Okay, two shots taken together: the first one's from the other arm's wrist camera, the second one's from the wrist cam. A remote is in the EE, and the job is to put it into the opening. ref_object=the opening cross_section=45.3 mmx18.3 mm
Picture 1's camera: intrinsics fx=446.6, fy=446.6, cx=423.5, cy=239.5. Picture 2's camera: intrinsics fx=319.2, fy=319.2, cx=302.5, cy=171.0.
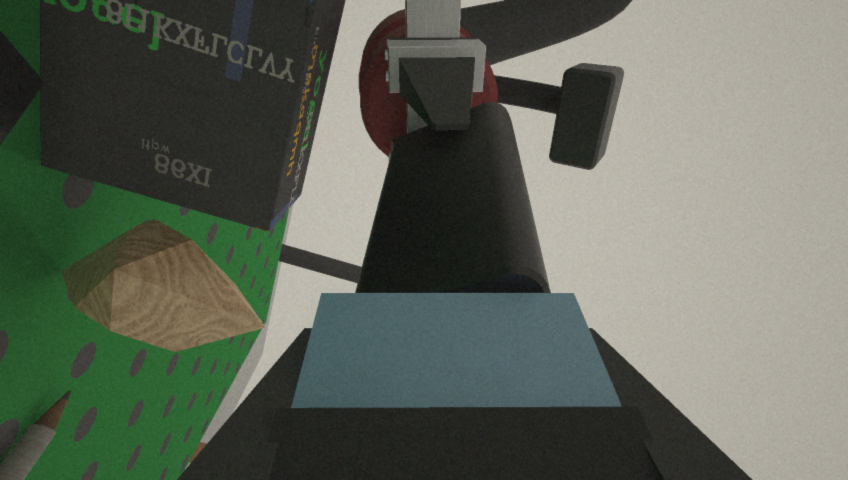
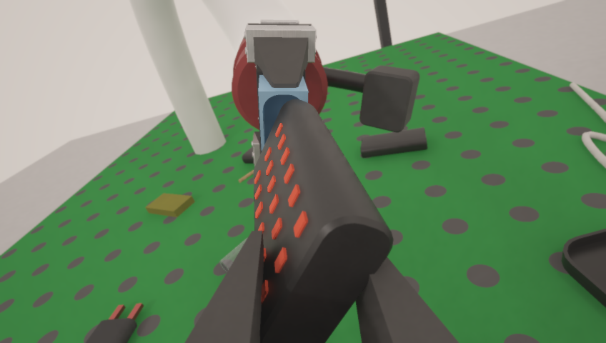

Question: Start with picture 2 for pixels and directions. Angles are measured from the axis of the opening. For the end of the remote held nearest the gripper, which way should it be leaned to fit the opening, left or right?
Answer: left

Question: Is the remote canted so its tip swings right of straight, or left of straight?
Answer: Left

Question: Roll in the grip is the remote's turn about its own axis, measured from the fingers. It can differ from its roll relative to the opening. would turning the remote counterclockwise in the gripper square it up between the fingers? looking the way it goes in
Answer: yes

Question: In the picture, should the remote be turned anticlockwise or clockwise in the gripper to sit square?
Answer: anticlockwise

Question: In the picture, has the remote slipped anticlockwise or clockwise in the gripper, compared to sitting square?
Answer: clockwise

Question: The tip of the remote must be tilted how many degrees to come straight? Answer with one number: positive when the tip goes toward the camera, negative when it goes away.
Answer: +3.9°

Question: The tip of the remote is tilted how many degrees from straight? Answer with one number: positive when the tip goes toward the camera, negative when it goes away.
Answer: -3.9°

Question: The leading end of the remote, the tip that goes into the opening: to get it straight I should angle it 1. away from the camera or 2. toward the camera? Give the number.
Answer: 2

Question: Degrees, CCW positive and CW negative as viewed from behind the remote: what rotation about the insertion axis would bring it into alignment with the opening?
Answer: 24.7°

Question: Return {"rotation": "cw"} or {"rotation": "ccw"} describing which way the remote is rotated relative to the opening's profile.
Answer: {"rotation": "cw"}
